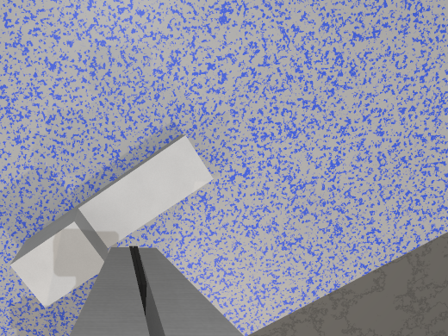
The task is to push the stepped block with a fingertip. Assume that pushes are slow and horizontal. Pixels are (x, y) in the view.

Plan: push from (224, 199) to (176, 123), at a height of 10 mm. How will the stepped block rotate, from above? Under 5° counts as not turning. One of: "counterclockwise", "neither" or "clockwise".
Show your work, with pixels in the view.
In the view, it goes mostly up.
The center of mass is at (91, 231).
The push's line passes right of the center of mass.
Pushing up, right of the center of mass, turns it counterclockwise.
Answer: counterclockwise
